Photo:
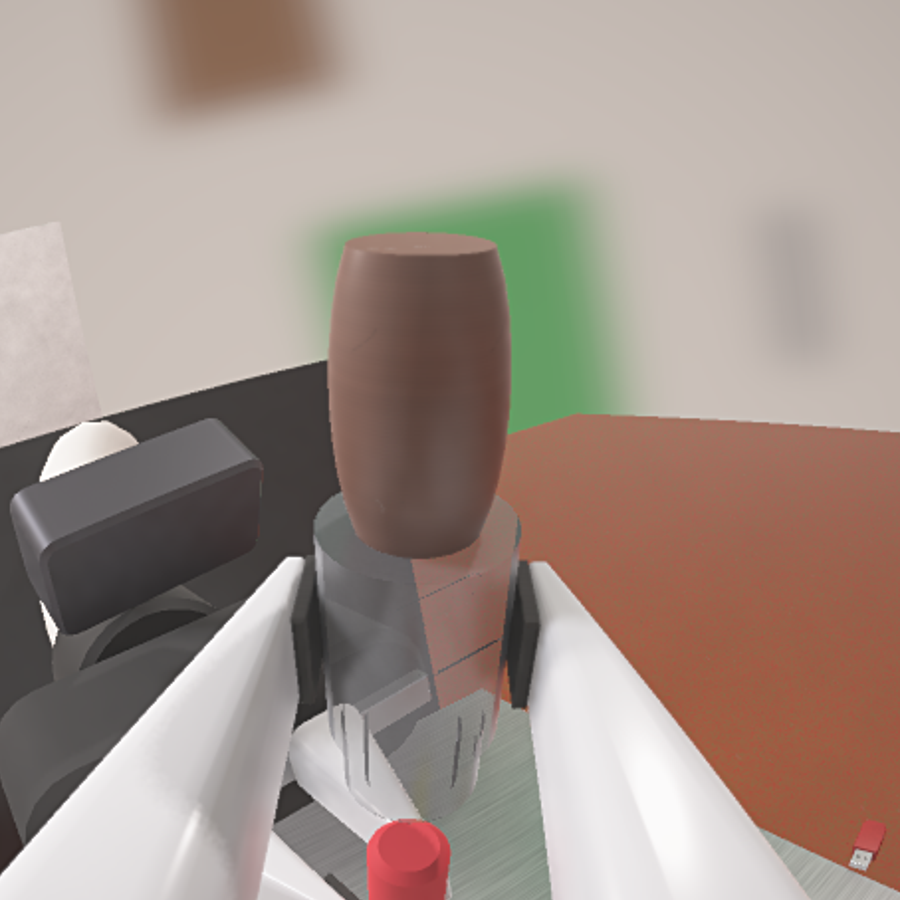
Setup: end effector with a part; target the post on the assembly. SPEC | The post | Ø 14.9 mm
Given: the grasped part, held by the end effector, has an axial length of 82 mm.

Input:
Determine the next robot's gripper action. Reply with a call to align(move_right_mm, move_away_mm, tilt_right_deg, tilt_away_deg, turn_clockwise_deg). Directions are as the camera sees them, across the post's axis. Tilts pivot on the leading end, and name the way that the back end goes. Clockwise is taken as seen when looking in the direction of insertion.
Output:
align(0.2, -6.0, 0, 0, 0)
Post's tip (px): [408, 845]
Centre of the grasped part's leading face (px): [411, 770]
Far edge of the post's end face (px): [409, 821]
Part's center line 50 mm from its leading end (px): [418, 509]
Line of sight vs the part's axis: 39 deg
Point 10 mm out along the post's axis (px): [410, 813]
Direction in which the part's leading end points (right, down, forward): [0.02, 0.85, 0.52]
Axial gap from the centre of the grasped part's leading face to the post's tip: 14.1 mm
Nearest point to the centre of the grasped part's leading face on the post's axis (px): [410, 799]
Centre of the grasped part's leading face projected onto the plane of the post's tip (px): [409, 818]
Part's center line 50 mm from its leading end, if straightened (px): [418, 509]
